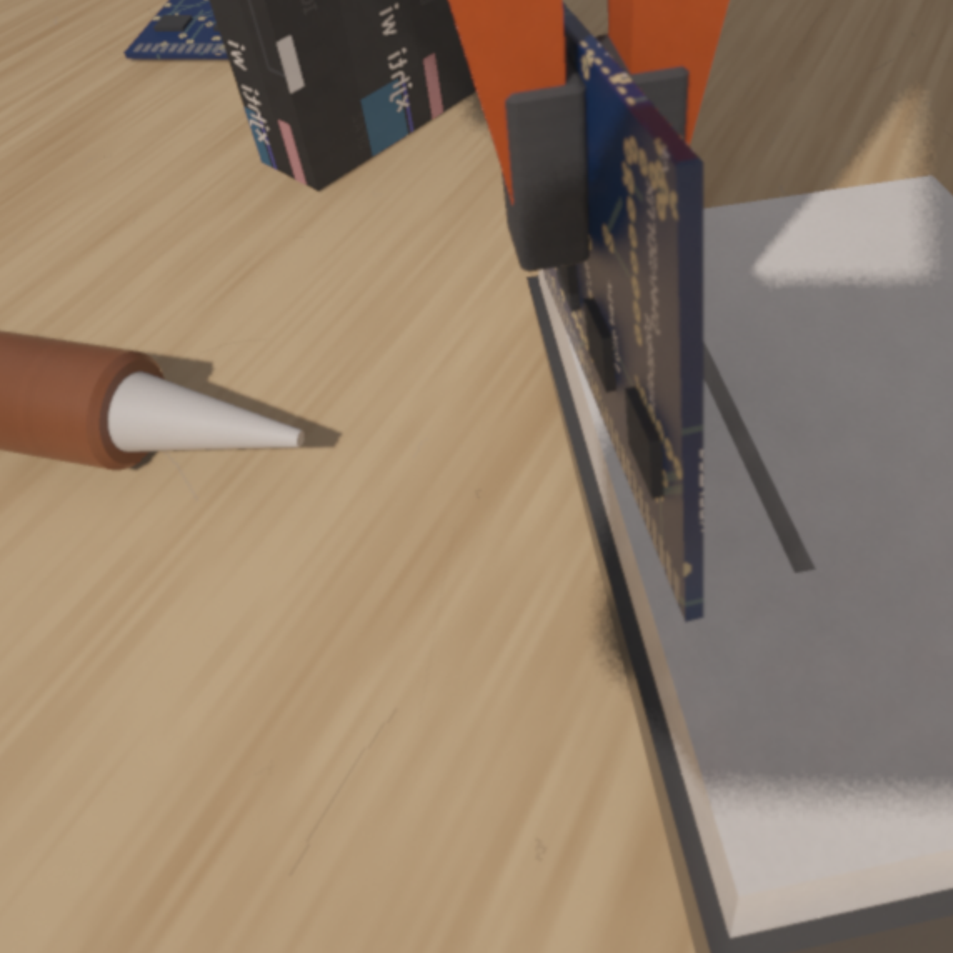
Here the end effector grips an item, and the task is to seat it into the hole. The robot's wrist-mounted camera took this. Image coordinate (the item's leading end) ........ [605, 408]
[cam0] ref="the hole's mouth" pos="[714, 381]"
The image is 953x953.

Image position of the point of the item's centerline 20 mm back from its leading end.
[591, 242]
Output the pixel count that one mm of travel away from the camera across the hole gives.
5.5
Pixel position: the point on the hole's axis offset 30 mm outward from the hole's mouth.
[732, 158]
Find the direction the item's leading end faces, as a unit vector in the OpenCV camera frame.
[0.10, 0.79, 0.60]
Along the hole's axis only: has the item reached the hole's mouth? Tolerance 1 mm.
no
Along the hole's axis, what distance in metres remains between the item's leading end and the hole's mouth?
0.0084 m
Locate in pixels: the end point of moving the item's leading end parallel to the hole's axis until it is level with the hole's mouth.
[606, 463]
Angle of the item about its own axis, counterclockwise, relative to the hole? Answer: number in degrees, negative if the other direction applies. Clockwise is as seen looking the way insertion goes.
2
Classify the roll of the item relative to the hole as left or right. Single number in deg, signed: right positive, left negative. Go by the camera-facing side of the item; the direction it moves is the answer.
2
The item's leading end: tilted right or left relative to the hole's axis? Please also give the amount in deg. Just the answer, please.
3° right
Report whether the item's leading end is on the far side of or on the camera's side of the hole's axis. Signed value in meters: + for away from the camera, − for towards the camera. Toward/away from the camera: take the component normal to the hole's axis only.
-0.0142
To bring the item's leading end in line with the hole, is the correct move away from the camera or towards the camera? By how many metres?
0.0142 m away
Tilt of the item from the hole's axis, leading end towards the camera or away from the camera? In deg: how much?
4° towards
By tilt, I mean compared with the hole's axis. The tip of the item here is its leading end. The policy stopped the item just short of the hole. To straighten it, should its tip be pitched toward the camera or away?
Its tip should be pitched away from the camera.
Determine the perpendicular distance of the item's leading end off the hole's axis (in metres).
0.0187
